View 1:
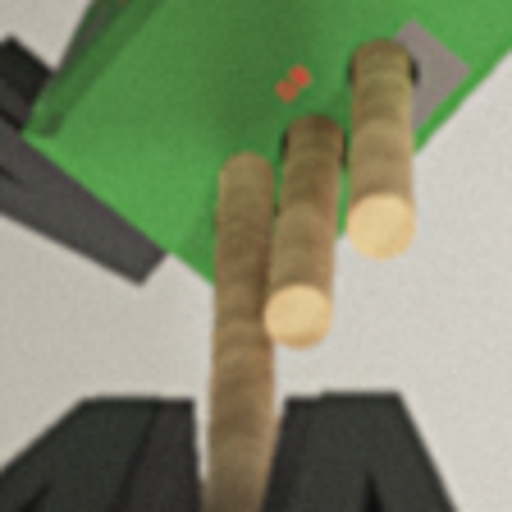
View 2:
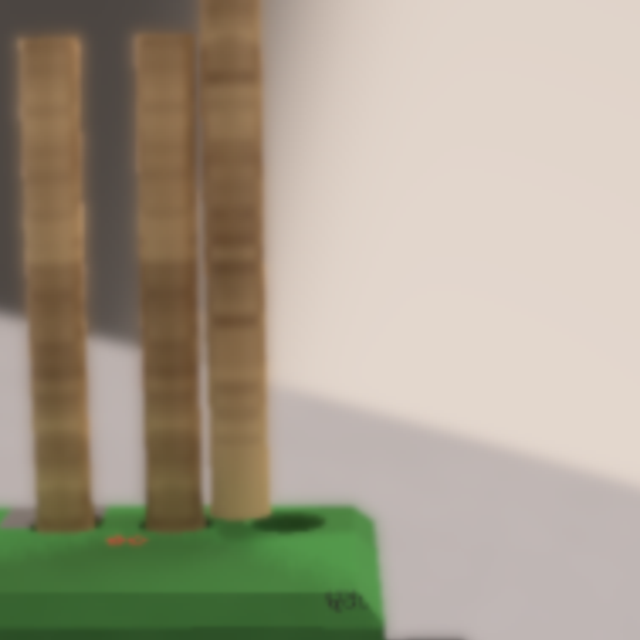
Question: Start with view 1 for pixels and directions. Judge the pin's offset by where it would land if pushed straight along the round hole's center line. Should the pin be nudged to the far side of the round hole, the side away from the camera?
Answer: Yes

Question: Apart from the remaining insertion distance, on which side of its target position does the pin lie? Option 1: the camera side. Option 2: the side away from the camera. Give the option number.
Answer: 1

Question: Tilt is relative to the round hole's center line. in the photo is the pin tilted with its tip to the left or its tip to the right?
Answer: left

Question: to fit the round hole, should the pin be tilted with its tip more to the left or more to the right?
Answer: right

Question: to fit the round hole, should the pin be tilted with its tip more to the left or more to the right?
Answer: right

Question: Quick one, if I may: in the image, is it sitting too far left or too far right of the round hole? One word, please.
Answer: left

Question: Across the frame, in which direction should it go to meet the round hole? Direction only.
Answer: right
